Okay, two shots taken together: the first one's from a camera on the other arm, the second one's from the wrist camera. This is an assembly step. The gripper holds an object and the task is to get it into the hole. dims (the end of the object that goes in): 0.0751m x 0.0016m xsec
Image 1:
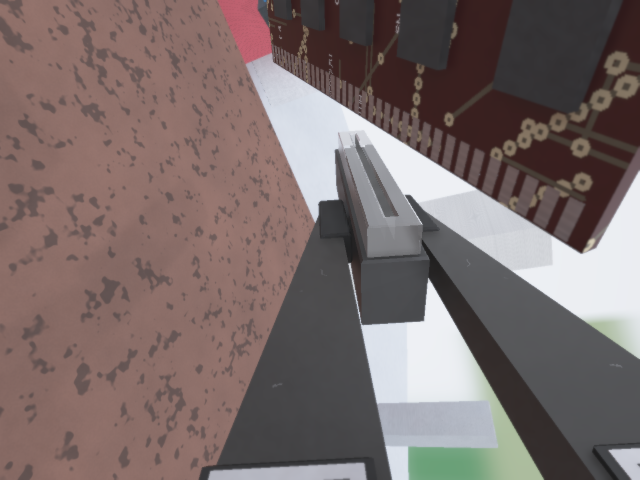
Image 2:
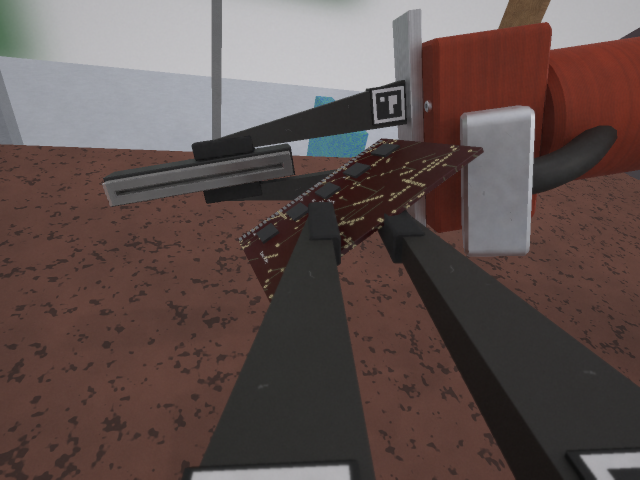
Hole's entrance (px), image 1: (365, 161)
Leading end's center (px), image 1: (356, 111)
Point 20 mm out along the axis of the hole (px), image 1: (365, 89)
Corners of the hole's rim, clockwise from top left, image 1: (350, 134), (355, 133), (394, 212), (384, 213)
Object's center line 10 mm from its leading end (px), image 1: (358, 38)
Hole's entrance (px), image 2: (201, 179)
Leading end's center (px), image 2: (312, 188)
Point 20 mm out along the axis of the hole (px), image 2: (196, 189)
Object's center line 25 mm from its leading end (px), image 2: (335, 200)
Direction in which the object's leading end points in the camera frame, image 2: [-0.33, -0.29, 0.90]
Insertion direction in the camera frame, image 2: [-0.17, -0.35, 0.92]
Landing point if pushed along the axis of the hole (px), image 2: (304, 178)
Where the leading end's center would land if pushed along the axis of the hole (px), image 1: (358, 239)
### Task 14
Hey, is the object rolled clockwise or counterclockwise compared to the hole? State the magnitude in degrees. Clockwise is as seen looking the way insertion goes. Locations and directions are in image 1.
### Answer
23° counterclockwise
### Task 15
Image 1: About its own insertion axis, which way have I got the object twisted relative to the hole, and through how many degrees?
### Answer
Counterclockwise, through 23 degrees.
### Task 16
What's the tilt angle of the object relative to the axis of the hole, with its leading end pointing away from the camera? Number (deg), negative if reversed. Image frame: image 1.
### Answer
10
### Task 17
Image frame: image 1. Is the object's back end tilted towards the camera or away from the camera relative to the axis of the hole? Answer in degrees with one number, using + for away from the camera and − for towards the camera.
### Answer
-10
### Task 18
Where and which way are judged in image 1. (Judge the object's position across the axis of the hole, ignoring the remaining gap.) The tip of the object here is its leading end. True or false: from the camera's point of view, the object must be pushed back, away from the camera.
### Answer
True
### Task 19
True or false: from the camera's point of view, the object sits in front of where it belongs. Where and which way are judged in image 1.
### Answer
True
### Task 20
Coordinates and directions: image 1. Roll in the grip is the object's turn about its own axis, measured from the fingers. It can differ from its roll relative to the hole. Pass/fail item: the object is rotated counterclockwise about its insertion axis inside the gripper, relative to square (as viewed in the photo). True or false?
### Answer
True
